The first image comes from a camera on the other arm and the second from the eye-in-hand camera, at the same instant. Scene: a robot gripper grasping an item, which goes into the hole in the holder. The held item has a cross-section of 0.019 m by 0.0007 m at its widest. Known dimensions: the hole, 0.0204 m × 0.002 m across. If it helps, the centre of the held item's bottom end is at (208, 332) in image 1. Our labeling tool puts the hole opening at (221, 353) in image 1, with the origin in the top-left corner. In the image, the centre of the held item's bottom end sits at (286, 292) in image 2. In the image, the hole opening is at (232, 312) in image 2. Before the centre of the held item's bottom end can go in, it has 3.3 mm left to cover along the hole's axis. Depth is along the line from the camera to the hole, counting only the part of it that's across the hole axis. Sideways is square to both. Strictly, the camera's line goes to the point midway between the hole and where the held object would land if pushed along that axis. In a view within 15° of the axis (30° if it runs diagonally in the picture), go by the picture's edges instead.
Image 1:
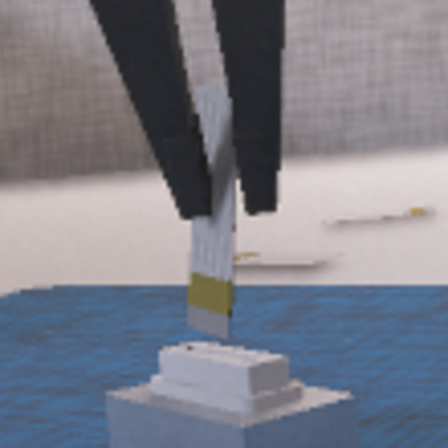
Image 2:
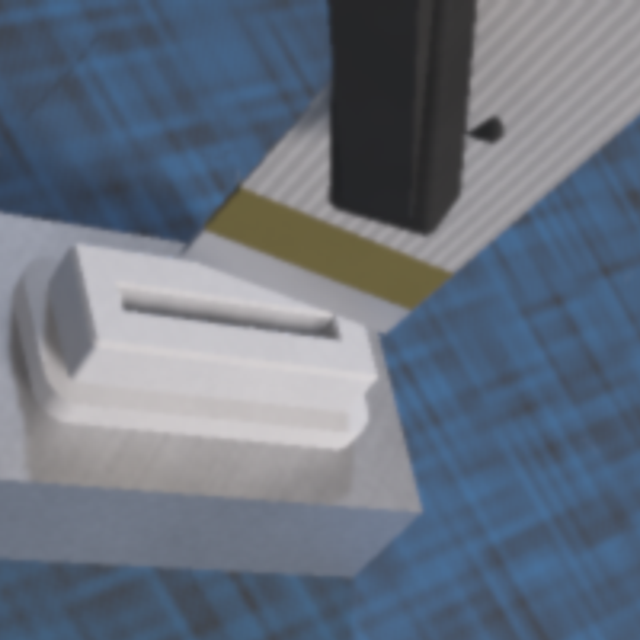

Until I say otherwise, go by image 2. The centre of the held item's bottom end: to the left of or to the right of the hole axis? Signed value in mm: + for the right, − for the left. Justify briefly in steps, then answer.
Tip at (286, 292), hole at (232, 312)
Gap along the axis ≈ 3.3 mm
Pushed straight in, it lands at (266, 317)
Its miss has a component of 30.1 px to the right
Scale that way ≈ 12.78 px/mm
Offset = 30.1 / 12.78 = 2.4 mm
Answer: 2.4
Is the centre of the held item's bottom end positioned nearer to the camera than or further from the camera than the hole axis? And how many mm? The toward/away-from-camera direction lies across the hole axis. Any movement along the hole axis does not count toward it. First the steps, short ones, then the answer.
Image 2: tip at (286, 292), hole at (232, 312)
Image 1: tip at (208, 332), hole at (221, 353)
Let g be the gap along the axis, d the offset away from image 2's camera, and s the offset to the right in image 2
s ≈ 2.4 mm
In image 2 it looks 4.0 mm out along the axis: 0.73 g + 0.68 d - 0.01 s = 4.0
In image 1 it looks -1.8 mm across the axis (right is positive): -0.99 d + 0.17 s = -1.8
Solving: g = 3.4 mm, d = 2.2 mm
Answer: 2.2 mm further
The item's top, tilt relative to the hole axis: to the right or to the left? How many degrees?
5° right
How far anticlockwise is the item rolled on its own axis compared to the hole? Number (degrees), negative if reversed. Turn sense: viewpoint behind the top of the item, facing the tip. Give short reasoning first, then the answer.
Across its tip, its midline runs from (182, 252) to (384, 329)
Matched to the hole, that would run from (183, 279) to (383, 304)
So it's rolled about 13° clockwise
Answer: -13
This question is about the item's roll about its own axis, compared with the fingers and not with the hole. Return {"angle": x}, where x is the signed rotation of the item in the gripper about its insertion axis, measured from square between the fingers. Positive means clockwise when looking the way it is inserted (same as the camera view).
{"angle": -32}
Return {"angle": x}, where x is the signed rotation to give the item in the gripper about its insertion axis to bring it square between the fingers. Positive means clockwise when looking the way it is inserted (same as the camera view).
{"angle": 32}
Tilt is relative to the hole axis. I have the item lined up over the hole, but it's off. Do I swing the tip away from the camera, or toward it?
Toward the camera.
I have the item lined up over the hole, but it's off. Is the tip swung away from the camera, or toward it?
Away from the camera.
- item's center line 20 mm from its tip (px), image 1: (212, 219)
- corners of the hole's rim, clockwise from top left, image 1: (183, 348), (192, 346), (260, 358), (251, 360)
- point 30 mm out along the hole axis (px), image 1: (203, 183)
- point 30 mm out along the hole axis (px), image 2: (440, 40)
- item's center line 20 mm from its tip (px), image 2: (425, 156)
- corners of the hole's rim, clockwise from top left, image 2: (119, 284), (332, 315), (338, 337), (124, 308)
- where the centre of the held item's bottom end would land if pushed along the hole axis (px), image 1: (210, 351)
